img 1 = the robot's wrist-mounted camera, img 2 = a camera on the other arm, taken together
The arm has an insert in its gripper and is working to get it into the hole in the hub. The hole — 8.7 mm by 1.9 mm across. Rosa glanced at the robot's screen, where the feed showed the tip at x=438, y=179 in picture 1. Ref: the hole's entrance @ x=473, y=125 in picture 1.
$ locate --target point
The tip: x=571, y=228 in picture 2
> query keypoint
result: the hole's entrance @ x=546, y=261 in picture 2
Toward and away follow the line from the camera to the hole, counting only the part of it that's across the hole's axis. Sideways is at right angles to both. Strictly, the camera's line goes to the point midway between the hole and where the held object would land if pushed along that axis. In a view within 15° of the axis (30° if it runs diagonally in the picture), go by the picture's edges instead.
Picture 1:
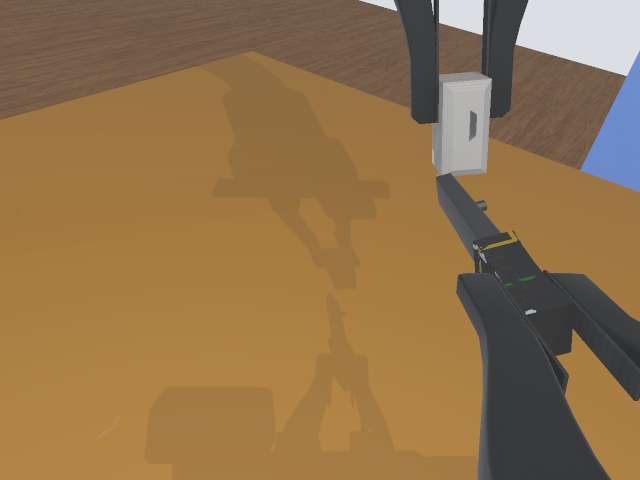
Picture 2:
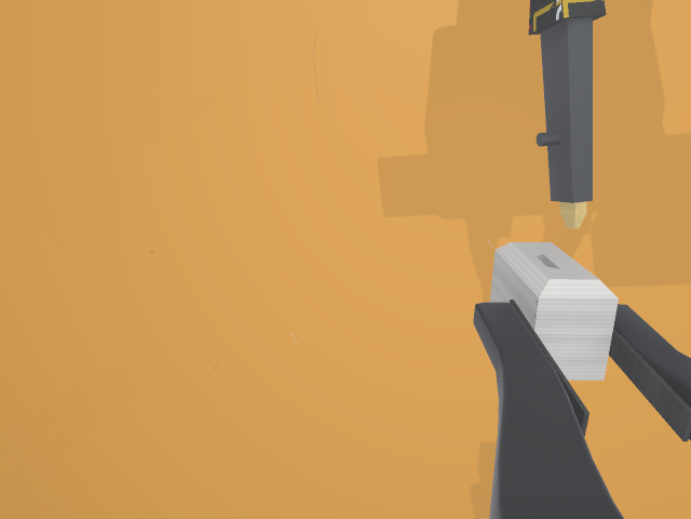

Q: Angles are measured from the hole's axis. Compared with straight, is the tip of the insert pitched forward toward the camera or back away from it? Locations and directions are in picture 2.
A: The tip is pitched forward toward the camera.

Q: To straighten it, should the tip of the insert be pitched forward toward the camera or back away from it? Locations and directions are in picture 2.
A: The tip should be pitched back away from the camera.

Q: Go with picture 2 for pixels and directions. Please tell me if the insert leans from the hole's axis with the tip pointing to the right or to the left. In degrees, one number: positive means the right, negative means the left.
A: 9

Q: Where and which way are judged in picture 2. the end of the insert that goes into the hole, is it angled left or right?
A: right
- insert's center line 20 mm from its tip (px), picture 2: x=568, y=127

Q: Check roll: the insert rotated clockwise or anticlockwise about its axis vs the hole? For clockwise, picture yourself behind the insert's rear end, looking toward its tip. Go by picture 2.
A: anticlockwise

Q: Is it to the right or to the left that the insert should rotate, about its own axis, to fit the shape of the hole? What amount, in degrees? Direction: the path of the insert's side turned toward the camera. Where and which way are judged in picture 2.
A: 9° left
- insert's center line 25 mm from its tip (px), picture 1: x=470, y=225

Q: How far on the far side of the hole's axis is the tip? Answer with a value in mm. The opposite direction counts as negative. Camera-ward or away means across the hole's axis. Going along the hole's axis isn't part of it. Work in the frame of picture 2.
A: 16.6
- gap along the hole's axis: 2.7 mm

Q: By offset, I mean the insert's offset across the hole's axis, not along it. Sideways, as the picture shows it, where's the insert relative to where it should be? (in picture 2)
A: Too far right
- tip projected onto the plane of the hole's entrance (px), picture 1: x=436, y=176
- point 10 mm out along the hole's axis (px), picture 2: x=553, y=207
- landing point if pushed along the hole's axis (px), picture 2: x=570, y=240

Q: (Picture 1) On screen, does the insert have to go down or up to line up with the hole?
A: Up

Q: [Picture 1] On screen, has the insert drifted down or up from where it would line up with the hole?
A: Down
